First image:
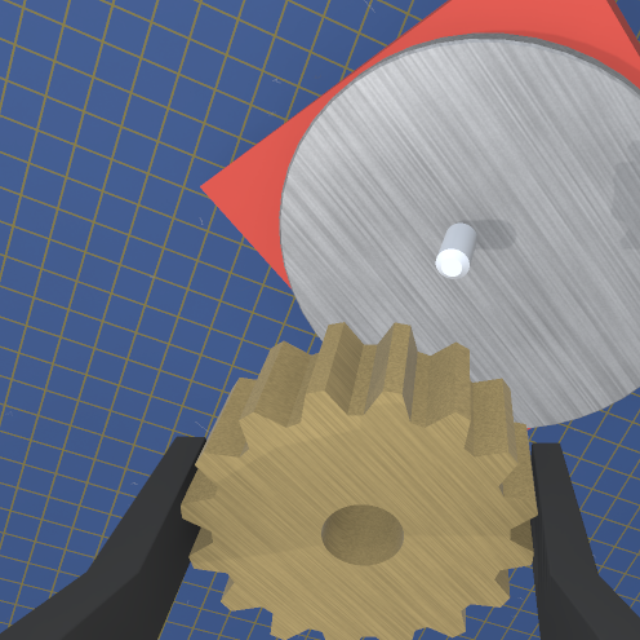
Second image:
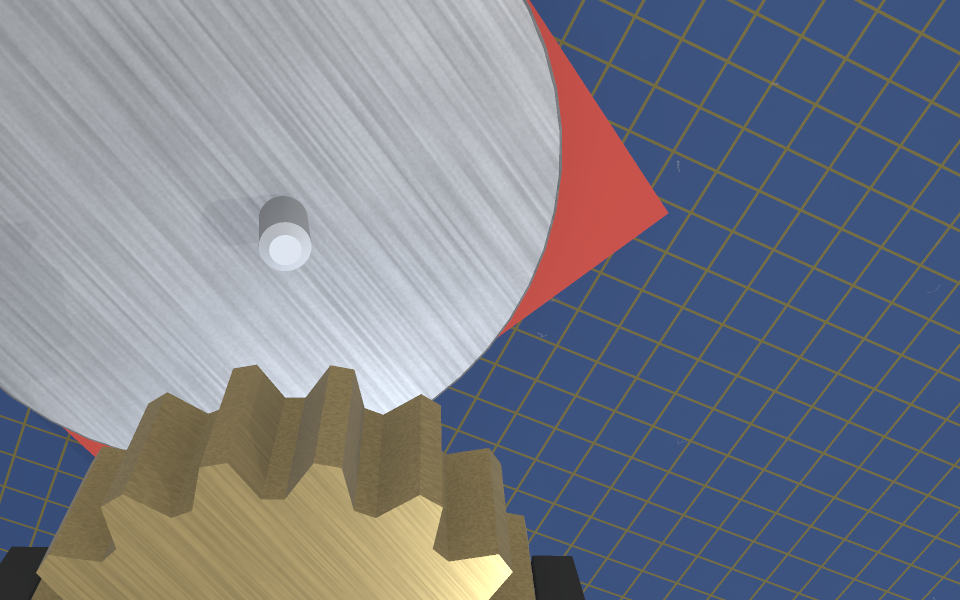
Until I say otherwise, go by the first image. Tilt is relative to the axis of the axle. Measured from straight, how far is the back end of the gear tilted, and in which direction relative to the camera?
6°, toward the camera
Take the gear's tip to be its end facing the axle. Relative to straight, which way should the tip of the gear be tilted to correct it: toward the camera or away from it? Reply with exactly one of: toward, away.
toward
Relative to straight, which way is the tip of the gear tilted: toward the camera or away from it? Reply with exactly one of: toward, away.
away
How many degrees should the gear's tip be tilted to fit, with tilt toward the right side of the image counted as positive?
7°
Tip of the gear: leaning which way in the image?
Left
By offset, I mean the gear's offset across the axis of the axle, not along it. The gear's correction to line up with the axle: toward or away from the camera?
Away
